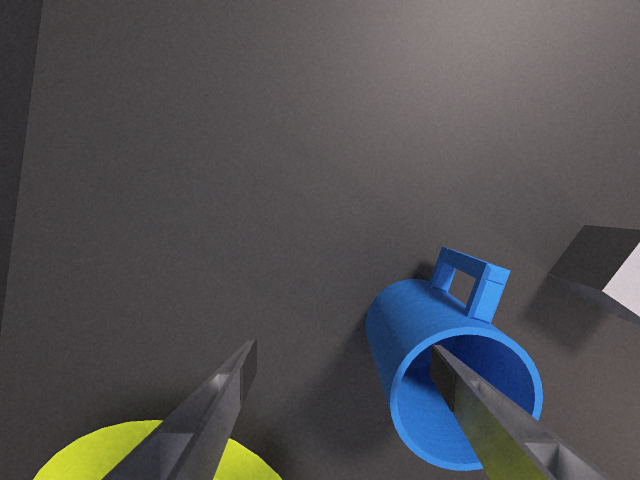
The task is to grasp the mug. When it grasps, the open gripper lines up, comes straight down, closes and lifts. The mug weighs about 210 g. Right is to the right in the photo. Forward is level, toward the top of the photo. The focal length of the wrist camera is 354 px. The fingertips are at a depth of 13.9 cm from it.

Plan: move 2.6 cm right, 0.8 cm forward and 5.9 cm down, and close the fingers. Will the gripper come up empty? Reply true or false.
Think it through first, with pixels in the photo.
Open fingertips: [324, 296] and [447, 298]
Their height above the table: 6.2 cm
Way in: a finger hits the mug at [475, 335].
Answer: true

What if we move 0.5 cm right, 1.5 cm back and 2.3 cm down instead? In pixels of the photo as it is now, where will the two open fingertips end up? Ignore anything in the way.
[277, 366] and [424, 370]

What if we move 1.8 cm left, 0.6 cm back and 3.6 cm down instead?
[235, 335] and [372, 338]
